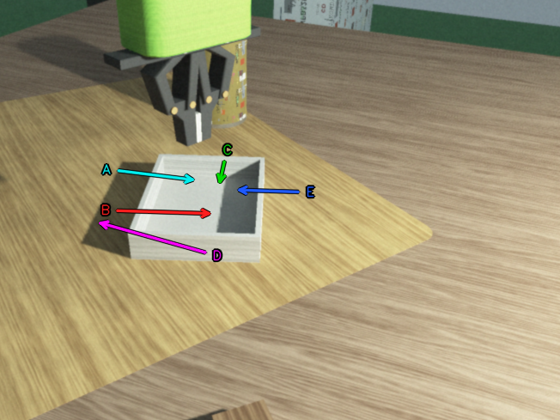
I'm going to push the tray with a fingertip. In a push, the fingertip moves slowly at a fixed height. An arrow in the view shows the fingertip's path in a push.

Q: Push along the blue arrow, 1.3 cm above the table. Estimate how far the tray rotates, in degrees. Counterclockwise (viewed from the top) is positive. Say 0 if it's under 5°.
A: 12
